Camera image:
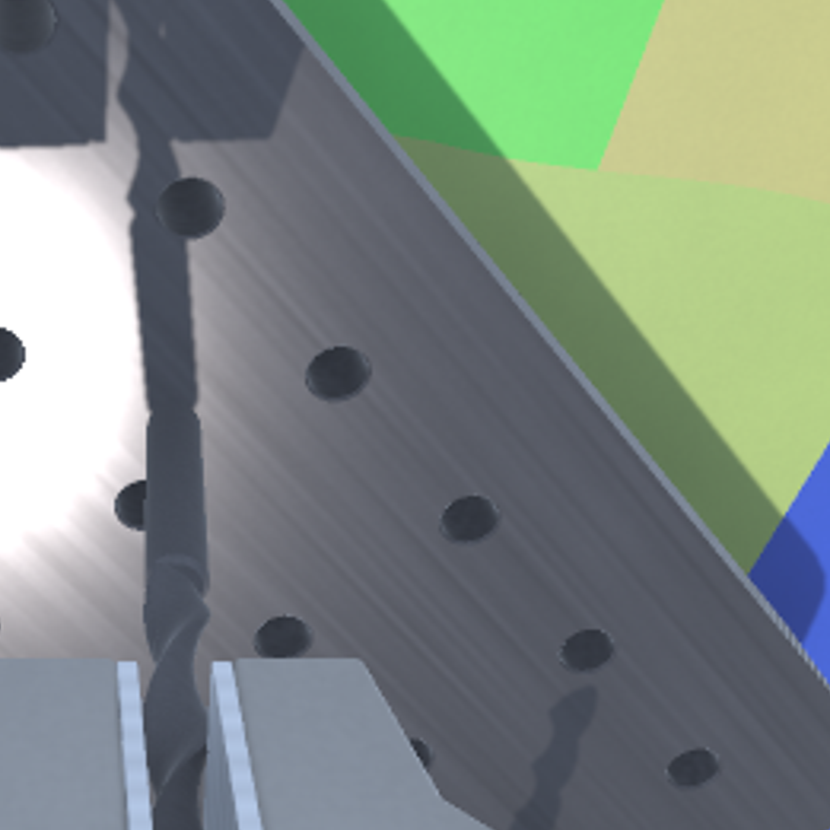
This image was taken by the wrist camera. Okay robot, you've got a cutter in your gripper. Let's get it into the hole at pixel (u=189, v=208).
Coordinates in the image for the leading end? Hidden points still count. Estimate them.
x=173, y=424
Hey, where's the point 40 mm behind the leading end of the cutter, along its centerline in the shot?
x=179, y=724
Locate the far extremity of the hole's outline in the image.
x=195, y=236
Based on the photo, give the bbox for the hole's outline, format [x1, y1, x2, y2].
[157, 180, 221, 237]
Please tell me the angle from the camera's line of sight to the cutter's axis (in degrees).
28 degrees
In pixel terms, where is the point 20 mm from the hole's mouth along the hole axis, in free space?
x=225, y=331
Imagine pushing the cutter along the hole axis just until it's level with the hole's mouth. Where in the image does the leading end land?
x=171, y=413
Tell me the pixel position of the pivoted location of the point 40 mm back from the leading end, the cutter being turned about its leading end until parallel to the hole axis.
x=247, y=784
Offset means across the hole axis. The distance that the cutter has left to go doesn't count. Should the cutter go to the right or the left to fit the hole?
It should go to the right.
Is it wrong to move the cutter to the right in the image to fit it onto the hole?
No
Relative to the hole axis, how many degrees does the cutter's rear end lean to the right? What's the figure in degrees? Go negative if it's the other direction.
-5
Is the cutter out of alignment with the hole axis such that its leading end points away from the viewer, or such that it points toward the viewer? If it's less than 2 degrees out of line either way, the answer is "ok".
Away
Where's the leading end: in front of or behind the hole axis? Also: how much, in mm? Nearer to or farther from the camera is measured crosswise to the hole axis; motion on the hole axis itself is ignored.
Behind, 20.4 mm
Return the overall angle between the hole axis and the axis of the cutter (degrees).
10 degrees
